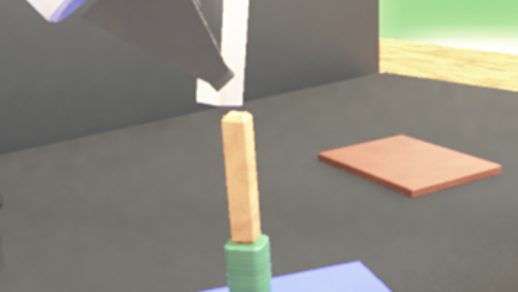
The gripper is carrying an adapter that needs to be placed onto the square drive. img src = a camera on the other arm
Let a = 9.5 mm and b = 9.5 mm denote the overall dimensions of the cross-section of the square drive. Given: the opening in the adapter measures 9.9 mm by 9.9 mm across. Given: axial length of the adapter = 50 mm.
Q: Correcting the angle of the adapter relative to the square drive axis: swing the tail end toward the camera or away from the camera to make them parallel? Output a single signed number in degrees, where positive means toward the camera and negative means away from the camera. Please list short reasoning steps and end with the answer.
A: If it were straight, the adapter would be seen about 78° from end-on
It's seen about 80° from end-on
Its tail end leans 80 - 78 = 2° away from the camera, so its leading end points toward the camera
Final answer: 2

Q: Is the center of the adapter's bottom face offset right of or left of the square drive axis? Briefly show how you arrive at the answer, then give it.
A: Leading end at [219, 101], square drive at [236, 113]
Gap along the axis ≈ 2.5 mm
Pushed straight on, it lands at [220, 107]
Its miss has a component of 15.4 px left
Scale that way ≈ 2.59 px/mm
Offset = 15.4 / 2.59 = 5.9 mm
Final answer: left

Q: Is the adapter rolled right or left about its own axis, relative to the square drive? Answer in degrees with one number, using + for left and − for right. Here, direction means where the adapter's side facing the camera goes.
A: -16

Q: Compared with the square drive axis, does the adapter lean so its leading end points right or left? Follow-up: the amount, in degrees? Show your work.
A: Leading end at [219, 101]
30 mm back along its center line: [223, 23]
If it were straight, that would be at [212, 23]
The difference has a component of 10.8 px right
At about 2.64 px/mm, that's 10.8 / 2.64 = 4.1 mm
Its tail end leans asin(4.1 / 30) = 8° that way, so its leading end points left
Final answer: 8° left
